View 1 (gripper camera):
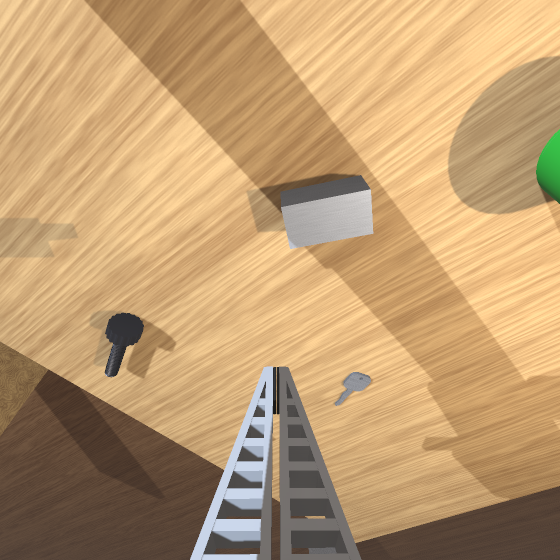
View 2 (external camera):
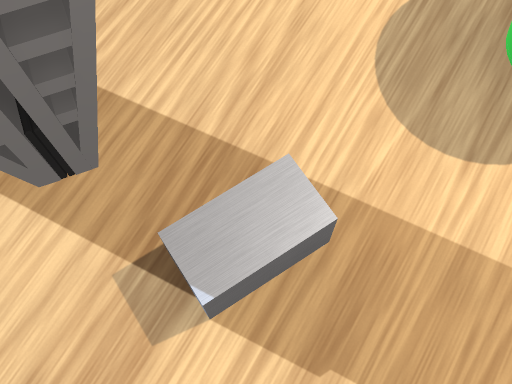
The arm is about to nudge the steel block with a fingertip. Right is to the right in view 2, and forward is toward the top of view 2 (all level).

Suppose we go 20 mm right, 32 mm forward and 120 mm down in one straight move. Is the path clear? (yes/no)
no
